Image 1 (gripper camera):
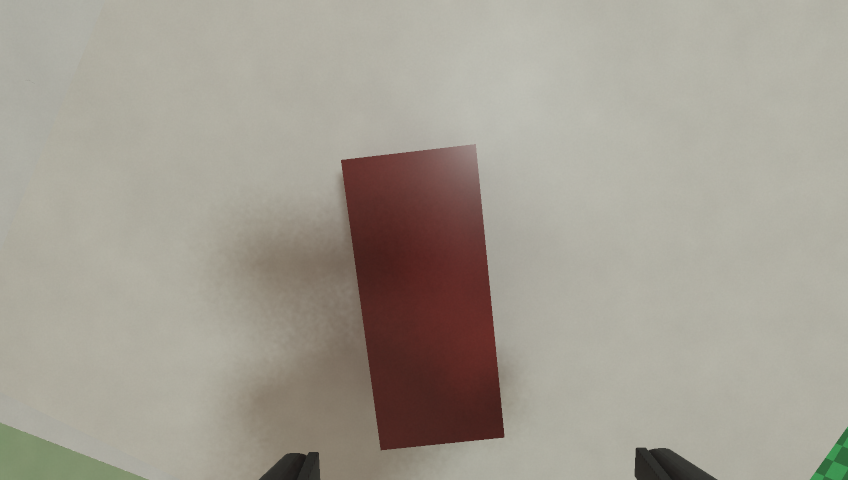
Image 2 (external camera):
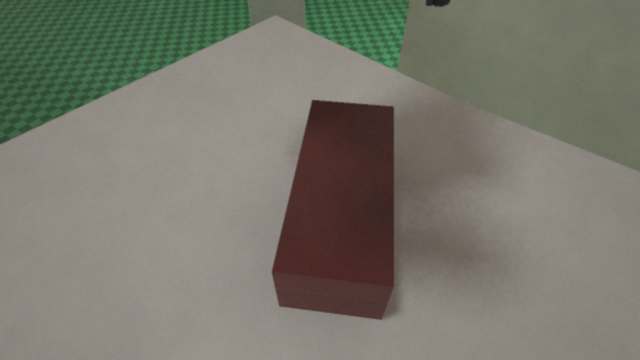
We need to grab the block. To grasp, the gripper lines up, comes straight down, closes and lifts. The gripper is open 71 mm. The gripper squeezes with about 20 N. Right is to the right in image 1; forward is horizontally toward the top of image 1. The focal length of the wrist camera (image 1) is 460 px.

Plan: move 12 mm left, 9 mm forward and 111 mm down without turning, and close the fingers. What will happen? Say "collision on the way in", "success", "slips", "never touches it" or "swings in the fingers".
success
